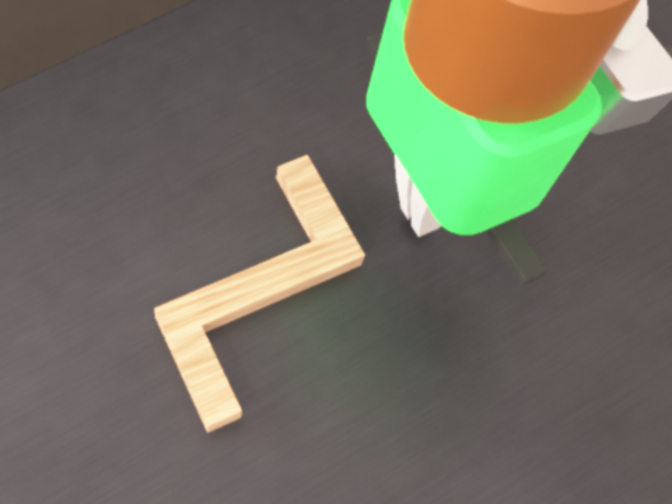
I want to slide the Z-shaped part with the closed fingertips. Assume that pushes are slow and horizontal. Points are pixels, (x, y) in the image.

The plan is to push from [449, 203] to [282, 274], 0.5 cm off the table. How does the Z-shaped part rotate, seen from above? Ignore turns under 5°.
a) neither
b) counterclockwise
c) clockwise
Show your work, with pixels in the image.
In the image, it goes mostly left.
The center of mass is at [260, 286].
The push's line passes through the center of mass.
Pushing left, through the center of mass, slides it with almost no turn.
Answer: a
